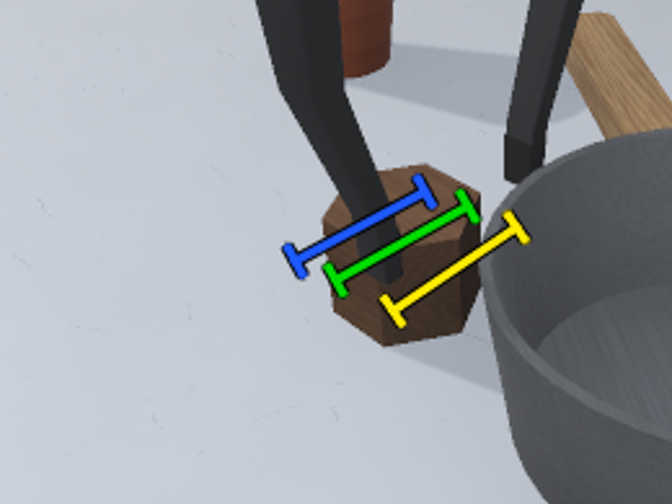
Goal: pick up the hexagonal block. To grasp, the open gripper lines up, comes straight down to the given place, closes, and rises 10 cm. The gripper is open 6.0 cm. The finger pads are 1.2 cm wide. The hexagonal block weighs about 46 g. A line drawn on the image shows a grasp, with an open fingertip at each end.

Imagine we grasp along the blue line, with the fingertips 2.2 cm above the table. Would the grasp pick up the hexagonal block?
No.
